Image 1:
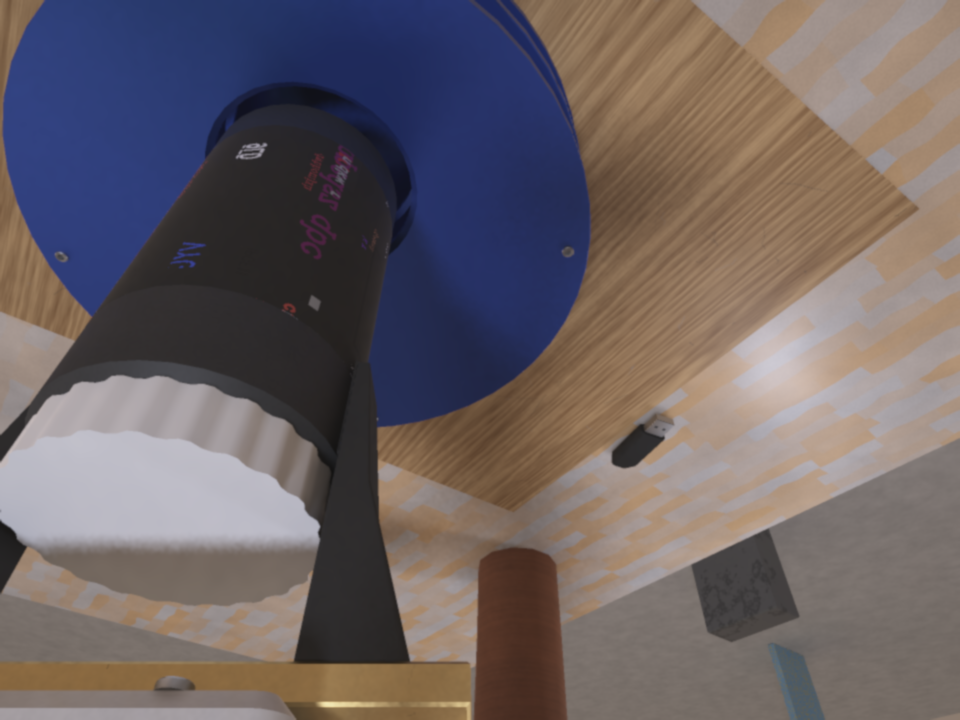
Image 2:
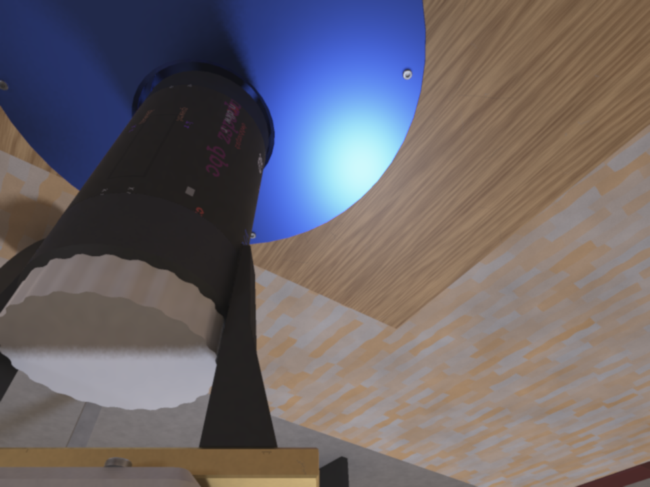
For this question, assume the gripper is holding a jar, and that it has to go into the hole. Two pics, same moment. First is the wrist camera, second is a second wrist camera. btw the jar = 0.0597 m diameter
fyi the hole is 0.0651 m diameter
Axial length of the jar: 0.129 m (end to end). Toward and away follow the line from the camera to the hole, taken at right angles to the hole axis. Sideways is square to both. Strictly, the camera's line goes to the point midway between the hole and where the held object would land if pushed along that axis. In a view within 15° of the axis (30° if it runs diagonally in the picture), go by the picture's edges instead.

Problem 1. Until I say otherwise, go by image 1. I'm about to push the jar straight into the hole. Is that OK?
Not yet. Swing the jar's rear end 2 deg away from the camera, pivoting on its leading end. Then slide it straight in.
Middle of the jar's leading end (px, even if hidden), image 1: [307, 193]
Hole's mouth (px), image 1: [313, 189]
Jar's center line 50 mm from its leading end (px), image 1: [270, 281]
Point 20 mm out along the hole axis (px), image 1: [300, 221]
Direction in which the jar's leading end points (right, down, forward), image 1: [0.00, -0.68, 0.73]
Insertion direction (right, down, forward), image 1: [0.01, -0.71, 0.70]
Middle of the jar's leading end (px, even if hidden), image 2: [207, 131]
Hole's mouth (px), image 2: [204, 131]
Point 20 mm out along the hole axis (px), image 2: [196, 151]
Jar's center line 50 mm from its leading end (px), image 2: [183, 190]
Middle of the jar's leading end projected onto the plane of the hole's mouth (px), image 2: [208, 129]
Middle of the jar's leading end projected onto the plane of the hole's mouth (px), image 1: [307, 191]
